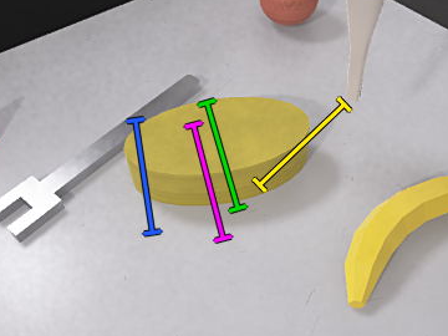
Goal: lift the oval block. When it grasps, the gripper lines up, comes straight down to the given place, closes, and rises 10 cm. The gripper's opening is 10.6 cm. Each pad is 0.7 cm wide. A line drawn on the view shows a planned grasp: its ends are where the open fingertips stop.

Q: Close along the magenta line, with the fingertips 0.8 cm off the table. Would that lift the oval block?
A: Yes.
